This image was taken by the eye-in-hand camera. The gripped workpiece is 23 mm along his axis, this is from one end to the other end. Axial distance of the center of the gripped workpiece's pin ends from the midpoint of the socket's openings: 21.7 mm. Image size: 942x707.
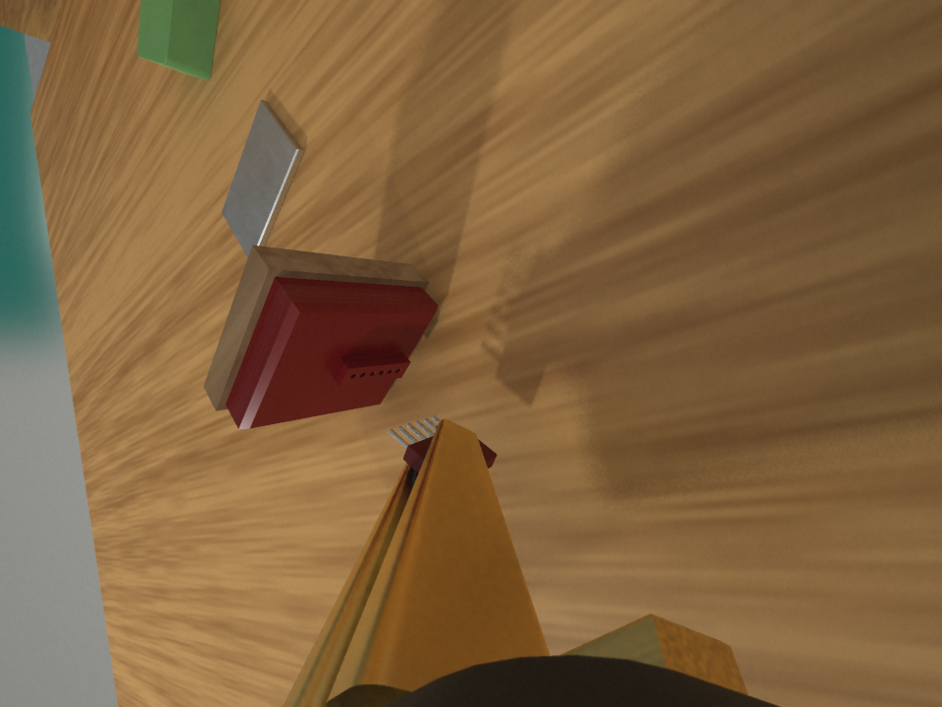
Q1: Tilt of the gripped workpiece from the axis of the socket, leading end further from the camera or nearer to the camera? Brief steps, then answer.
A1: If it were straight, the gripped workpiece would be seen about 67° from end-on
It's seen about 61° from end-on
Its back end leans 67 - 61 = 6° nearer to the camera, so its leading end points further from the camera
Final answer: further
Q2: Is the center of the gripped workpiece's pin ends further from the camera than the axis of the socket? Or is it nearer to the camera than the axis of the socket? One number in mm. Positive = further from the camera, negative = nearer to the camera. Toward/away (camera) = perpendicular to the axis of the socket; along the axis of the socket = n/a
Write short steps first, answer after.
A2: Leading end at x=412, y=423, socket at x=377, y=373
Gap along the axis ≈ 21.7 mm
Pushed straight in, it lands at x=373, y=370
Its miss has a component of 4.6 px nearer to the camera
Scale that way ≈ 1.68 px/mm
Offset = 4.6 / 1.68 = 2.7 mm
Final answer: -2.7
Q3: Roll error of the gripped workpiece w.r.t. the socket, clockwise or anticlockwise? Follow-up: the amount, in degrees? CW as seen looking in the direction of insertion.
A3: 1 degree anticlockwise
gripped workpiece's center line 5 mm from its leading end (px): x=424, y=433
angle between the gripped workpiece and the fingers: 49 degrees
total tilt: 13 degrees
